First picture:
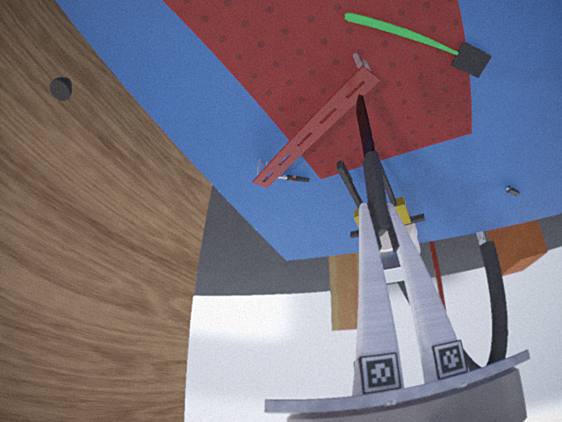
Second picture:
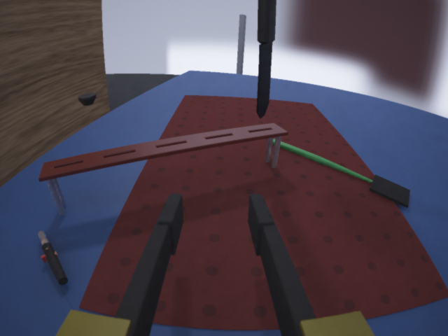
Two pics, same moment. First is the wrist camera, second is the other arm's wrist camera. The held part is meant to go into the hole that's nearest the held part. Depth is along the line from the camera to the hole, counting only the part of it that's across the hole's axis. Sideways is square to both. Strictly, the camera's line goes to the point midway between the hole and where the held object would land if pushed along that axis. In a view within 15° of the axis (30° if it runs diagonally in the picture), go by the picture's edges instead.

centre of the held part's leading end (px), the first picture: (357, 97)
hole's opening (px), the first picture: (355, 90)
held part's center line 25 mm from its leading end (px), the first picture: (362, 119)
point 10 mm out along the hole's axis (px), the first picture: (357, 96)
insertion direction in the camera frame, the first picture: [0.02, -0.86, 0.51]
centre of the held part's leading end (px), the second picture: (262, 116)
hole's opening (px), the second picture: (260, 130)
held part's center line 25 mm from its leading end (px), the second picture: (264, 87)
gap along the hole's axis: 11.7 mm
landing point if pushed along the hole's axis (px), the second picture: (260, 130)
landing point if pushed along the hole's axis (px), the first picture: (355, 90)

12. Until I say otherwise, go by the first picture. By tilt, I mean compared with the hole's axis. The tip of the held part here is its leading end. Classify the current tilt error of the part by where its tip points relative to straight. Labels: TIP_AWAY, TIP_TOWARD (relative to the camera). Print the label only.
TIP_TOWARD

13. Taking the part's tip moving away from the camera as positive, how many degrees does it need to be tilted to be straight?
6°

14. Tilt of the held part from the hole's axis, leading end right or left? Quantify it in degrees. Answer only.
3 degrees right

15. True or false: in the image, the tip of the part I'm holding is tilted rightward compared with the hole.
True

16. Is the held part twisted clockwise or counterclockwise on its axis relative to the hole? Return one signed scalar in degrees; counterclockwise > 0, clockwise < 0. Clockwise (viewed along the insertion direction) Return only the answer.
33

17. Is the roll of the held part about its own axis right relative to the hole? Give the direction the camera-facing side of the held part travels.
no

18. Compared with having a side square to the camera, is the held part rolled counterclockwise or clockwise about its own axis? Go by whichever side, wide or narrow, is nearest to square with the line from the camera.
clockwise

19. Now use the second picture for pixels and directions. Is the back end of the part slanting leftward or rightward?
It slants leftward.

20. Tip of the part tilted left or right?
Right

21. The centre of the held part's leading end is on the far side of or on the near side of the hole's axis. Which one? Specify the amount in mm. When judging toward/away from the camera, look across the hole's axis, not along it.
0.1 mm to the near side
